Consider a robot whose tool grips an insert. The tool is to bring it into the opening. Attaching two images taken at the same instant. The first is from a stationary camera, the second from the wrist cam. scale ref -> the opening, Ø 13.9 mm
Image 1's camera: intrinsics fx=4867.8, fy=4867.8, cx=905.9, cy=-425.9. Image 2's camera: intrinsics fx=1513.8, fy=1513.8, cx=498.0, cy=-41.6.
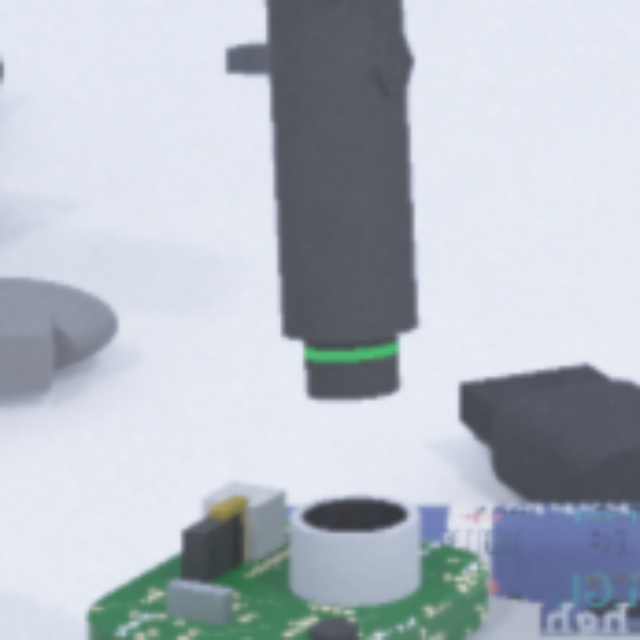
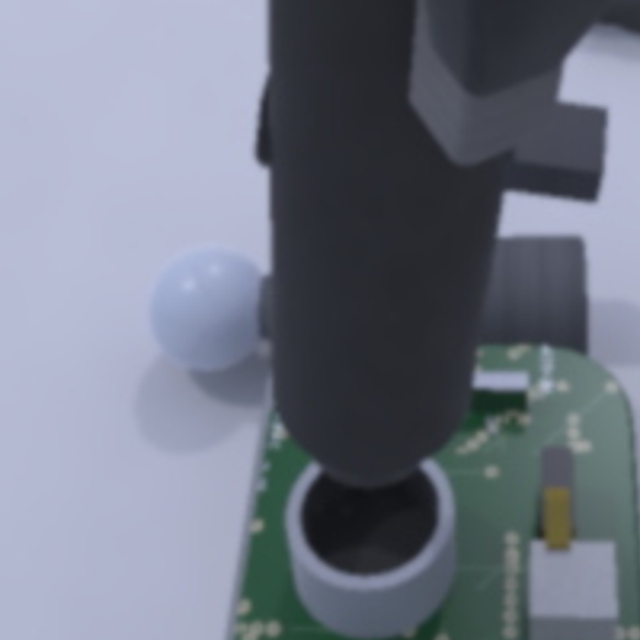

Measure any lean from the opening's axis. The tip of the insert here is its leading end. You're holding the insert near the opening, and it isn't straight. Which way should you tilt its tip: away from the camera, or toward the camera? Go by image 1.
away
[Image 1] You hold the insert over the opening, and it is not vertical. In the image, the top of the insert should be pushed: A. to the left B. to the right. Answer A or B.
B
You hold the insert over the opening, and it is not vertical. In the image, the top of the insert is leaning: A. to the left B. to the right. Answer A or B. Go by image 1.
A
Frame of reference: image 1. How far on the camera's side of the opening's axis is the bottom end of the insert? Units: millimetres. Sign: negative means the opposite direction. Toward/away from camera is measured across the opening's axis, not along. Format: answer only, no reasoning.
-1.6
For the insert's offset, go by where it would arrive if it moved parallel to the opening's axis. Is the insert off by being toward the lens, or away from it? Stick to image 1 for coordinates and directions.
Away from the lens, 1.6 mm.
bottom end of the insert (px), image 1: (353,393)
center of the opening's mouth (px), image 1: (354,515)
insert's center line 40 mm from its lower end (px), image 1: (338,80)
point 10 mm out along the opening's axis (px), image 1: (354,439)
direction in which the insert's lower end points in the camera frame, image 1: [0.05, 1.00, 0.01]
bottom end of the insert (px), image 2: (369,427)
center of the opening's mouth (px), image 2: (370,511)
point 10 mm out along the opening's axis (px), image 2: (364,451)
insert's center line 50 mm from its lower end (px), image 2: (397,57)
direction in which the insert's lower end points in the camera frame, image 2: [-0.10, 0.72, 0.69]
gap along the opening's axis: 15.6 mm
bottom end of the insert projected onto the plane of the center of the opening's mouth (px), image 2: (378,523)
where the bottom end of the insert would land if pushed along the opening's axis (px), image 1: (354,511)
